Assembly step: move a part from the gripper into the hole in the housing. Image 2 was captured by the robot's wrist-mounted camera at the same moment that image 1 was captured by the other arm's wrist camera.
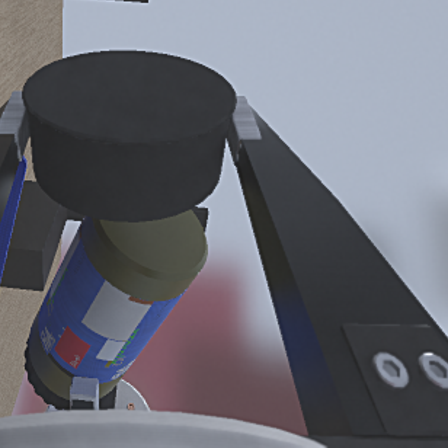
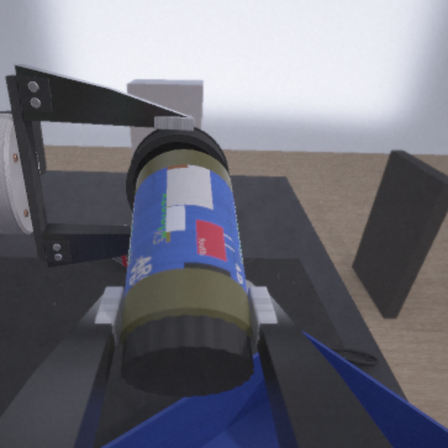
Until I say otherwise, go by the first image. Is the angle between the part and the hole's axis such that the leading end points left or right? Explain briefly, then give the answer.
Leading end at (152, 220)
50 mm back along its center line: (110, 291)
If it were straight, that would be at (147, 300)
The difference has a component of 37.1 px left
At about 2.09 px/mm, that's 37.1 / 2.09 = 17.8 mm
Its tail end leans asin(17.8 / 50) = 21° that way, so its leading end points right
Final answer: Right

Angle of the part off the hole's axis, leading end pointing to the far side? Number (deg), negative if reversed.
-2

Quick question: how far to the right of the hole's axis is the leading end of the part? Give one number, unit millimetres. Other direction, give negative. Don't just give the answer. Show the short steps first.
Leading end at (152, 220), hole at (127, 156)
Gap along the axis ≈ 34.2 mm
Pushed straight in, it lands at (157, 153)
Its miss has a component of 29.9 px right
Scale that way ≈ 2.6 px/mm
Offset = 29.9 / 2.6 = 11.5 mm
Final answer: 11.5

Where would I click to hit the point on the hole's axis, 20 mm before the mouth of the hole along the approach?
(126, 198)

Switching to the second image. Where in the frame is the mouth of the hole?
(178, 191)

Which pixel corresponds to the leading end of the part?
(183, 190)

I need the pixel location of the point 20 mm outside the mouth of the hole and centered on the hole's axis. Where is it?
(178, 201)

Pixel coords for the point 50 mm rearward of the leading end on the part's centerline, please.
(185, 257)

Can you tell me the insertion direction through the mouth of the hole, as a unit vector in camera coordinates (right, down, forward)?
[-0.01, -0.57, 0.82]

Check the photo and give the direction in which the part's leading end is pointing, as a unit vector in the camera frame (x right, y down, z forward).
[-0.02, -0.82, 0.57]

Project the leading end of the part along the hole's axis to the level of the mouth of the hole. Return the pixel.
(184, 174)
